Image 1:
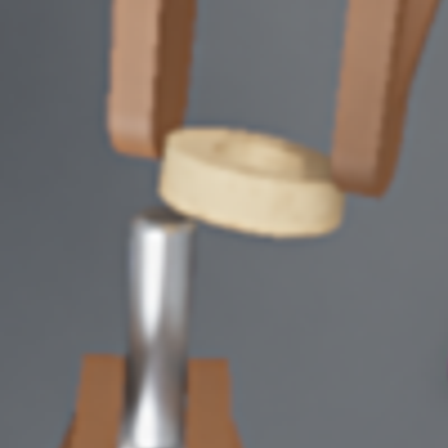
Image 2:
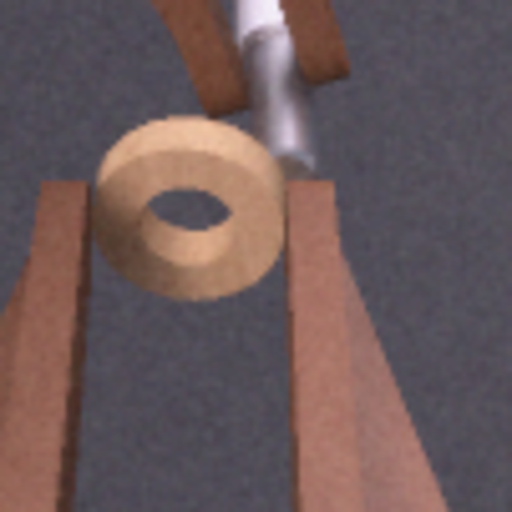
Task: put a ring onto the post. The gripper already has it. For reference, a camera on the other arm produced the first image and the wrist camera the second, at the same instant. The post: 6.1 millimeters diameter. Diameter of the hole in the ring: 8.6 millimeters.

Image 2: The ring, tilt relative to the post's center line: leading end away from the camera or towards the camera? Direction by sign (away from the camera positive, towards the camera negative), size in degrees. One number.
-8.1
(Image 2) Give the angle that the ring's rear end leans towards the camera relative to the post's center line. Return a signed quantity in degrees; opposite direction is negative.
-8.1
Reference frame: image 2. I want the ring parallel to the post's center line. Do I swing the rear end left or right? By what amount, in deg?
Right, 4.6 degrees
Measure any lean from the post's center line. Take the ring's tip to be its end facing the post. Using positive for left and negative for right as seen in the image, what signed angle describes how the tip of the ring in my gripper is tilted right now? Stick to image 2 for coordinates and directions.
-4.6°
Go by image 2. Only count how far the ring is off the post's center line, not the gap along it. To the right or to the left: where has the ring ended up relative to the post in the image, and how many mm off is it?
To the left, 8 mm
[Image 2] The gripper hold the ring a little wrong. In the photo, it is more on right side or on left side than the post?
Left side
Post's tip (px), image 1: (164, 215)
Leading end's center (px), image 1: (249, 206)
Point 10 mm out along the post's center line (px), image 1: (169, 112)
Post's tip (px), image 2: (285, 180)
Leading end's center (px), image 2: (192, 193)
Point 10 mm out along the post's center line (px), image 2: (288, 237)
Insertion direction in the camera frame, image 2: [0.00, -0.58, 0.82]
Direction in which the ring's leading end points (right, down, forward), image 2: [0.08, -0.69, 0.72]
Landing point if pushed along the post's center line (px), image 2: (192, 179)
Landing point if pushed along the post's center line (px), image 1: (247, 231)
